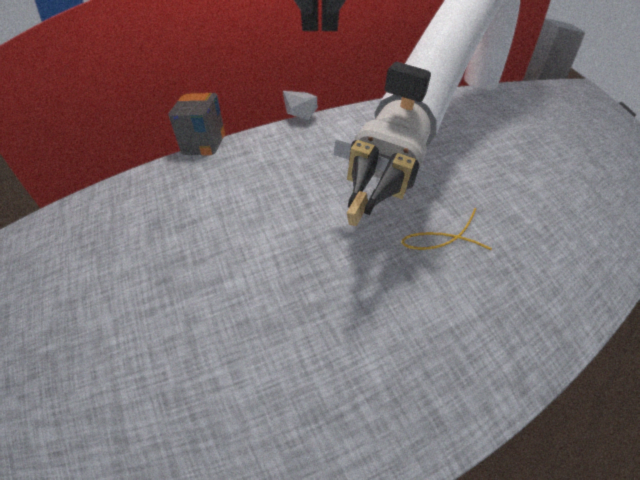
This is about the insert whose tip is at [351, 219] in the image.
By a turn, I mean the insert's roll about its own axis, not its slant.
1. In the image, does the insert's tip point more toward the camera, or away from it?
Toward
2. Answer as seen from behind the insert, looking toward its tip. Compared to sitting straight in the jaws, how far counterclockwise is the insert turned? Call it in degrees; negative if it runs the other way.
-16
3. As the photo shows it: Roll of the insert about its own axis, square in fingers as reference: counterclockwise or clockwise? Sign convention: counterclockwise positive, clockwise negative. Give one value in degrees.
16
